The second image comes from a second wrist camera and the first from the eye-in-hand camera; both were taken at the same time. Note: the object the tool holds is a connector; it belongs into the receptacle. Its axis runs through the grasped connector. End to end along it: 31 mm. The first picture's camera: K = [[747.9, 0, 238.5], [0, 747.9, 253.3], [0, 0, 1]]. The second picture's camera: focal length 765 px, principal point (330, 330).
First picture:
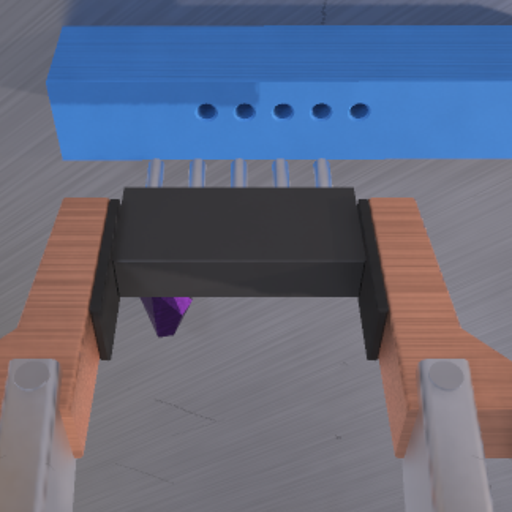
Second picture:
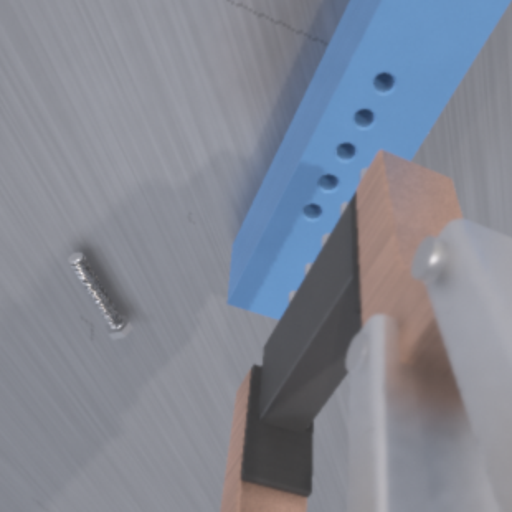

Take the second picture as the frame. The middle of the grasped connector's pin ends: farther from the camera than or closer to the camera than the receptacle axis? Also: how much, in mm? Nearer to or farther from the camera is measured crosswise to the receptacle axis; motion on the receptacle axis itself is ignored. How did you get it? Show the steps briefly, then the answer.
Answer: The second picture: leading end at (329, 239), receptacle at (346, 152)
The first picture: leading end at (239, 164), receptacle at (282, 112)
Let g be the gap along the axis, d the offset away from the second picture's camera, and s the offset to the right in the second picture
s ≈ -4.4 mm
In the second picture it looks 15.8 mm out along the axis: 0.54 g + 0.84 d + 0.02 s = 15.8
In the first picture it looks -9.2 mm across the axis (right is positive): -0.92 d + 0.39 s = -9.2
Solving: g = 16.8 mm, d = 8.1 mm
So: 8.1 mm farther

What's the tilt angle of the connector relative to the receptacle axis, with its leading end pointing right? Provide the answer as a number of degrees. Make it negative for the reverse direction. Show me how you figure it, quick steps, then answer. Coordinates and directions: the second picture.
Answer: Leading end at (329, 239)
30 mm back along its center line: (329, 354)
If it were straight, that would be at (335, 356)
The difference has a component of 6.1 px left
At about 6.16 px/mm, that's 6.1 / 6.16 = 1.0 mm
Its tail end leans asin(1.0 / 30) = 2° that way, so its leading end points right
So: 2

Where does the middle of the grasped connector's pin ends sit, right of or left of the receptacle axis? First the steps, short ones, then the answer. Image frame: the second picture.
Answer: Leading end at (329, 239), receptacle at (346, 152)
Gap along the axis ≈ 16.7 mm
Pushed straight in, it lands at (326, 188)
Its miss has a component of 21.6 px left
Scale that way ≈ 4.97 px/mm
Offset = 21.6 / 4.97 = 4.3 mm
So: Left
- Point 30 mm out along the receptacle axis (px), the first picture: (290, 211)
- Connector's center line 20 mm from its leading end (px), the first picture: (239, 235)
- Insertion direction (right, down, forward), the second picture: [-0.03, -0.71, 0.70]
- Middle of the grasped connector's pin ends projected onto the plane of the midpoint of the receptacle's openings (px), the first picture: (238, 113)

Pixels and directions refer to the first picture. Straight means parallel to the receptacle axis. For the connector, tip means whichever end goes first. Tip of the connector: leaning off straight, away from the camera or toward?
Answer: Away

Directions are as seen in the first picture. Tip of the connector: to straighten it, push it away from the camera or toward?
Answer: Toward

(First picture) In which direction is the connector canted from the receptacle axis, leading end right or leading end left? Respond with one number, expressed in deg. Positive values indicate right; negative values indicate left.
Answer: 0
